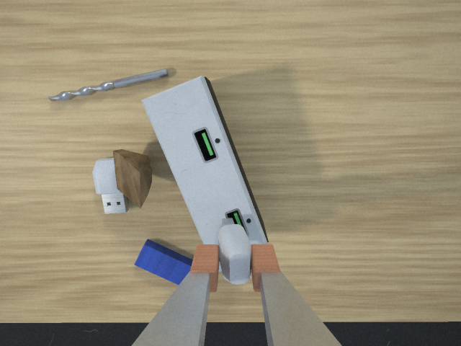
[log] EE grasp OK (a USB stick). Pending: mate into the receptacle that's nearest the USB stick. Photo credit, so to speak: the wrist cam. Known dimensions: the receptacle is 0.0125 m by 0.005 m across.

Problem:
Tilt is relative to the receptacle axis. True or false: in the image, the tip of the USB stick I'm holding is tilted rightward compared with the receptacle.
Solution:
False
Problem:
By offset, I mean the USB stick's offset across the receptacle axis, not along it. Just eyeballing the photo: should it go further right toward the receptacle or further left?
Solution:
It should go further right.
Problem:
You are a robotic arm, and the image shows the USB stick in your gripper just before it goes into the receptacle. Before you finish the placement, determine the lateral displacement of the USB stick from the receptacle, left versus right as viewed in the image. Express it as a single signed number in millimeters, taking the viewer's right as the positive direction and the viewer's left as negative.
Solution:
-4.2 mm
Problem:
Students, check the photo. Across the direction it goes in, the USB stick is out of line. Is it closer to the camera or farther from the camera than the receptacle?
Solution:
Farther
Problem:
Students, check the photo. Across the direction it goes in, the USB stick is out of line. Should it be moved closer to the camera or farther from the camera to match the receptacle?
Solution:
Closer
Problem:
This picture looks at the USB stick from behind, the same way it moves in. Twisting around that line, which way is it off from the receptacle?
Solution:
Clockwise.
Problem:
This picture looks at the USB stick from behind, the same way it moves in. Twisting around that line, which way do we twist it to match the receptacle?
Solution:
Counterclockwise.
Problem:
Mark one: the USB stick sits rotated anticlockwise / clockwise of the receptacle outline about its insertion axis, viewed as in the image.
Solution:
clockwise
